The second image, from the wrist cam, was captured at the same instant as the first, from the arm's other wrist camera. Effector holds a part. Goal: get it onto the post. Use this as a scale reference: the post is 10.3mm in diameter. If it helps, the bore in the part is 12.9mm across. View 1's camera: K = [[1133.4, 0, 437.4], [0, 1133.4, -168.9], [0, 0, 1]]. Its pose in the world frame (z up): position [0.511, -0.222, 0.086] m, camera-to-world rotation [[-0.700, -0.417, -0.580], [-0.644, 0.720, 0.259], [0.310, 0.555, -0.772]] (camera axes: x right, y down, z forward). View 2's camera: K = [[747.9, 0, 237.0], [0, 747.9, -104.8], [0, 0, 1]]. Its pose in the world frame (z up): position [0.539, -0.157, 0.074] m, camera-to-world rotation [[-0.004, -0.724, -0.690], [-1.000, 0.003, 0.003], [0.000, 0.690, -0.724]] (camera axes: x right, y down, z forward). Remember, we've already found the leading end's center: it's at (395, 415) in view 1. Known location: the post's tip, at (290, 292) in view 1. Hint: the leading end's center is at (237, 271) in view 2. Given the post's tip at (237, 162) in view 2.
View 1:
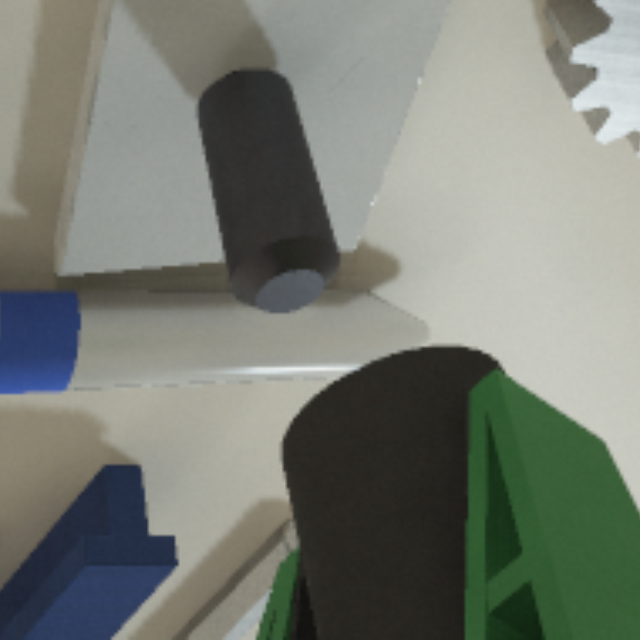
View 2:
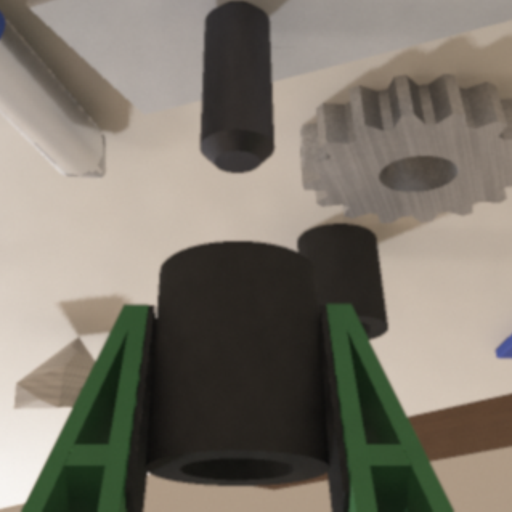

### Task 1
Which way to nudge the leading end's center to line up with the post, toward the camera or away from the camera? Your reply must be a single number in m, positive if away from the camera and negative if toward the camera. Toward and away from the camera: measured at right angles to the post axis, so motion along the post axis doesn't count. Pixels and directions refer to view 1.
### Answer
-0.007
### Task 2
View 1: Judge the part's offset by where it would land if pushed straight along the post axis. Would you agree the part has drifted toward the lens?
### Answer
No
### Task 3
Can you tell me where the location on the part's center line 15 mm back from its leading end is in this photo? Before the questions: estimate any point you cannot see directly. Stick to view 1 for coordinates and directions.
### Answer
(449, 599)
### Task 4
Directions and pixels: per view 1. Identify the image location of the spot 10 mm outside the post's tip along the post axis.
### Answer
(315, 395)
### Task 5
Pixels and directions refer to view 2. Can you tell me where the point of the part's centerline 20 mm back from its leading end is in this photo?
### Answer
(237, 457)
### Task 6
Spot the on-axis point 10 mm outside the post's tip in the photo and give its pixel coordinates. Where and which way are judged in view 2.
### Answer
(237, 238)
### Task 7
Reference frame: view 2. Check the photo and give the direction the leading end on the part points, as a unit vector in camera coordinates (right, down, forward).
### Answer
[0.00, -0.69, 0.72]
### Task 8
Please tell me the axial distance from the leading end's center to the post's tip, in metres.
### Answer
0.011 m
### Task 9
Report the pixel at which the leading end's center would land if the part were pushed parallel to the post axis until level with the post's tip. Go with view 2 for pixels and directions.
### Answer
(237, 192)
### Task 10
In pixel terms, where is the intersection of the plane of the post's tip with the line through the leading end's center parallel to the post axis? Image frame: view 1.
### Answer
(364, 309)
